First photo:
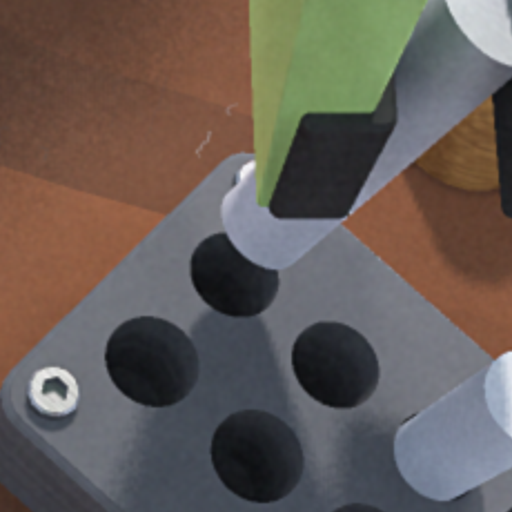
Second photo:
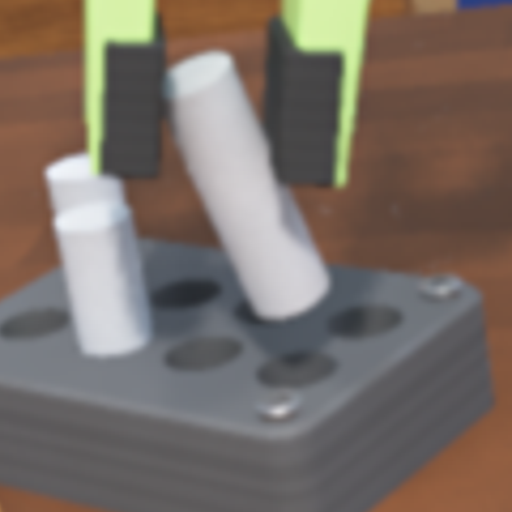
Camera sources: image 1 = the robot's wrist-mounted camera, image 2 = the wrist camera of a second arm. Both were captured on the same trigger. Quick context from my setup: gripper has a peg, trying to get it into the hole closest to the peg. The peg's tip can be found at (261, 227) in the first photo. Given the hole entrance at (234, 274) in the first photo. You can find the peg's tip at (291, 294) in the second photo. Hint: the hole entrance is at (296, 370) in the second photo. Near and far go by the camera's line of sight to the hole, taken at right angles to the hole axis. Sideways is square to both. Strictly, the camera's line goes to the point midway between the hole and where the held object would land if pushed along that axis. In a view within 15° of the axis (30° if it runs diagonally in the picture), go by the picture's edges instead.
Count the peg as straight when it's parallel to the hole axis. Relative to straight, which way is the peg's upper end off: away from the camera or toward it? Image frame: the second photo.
Its upper end is off toward the camera.
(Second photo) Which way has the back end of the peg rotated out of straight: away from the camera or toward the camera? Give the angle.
Toward the camera, 6.1°
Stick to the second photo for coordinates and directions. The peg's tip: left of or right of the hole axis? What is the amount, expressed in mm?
Right, 1.0 mm
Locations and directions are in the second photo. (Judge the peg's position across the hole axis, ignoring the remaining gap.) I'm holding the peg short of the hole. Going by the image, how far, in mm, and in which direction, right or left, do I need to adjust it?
1.0 mm, left
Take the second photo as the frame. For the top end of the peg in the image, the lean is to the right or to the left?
left
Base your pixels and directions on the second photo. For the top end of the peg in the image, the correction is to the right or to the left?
right
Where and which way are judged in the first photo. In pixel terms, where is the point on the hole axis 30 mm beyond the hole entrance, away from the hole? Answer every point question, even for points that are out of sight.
(341, 135)
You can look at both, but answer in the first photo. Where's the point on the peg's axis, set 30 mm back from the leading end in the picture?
(449, 53)
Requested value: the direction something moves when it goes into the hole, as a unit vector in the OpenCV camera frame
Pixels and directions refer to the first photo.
[-0.22, 0.29, 0.93]
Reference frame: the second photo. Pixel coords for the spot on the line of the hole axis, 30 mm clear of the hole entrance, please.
(264, 167)
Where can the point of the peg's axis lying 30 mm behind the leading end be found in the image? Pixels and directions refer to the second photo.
(206, 109)
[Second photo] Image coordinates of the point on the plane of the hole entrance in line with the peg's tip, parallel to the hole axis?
(303, 369)
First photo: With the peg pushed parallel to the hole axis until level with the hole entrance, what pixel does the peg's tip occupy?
(227, 273)
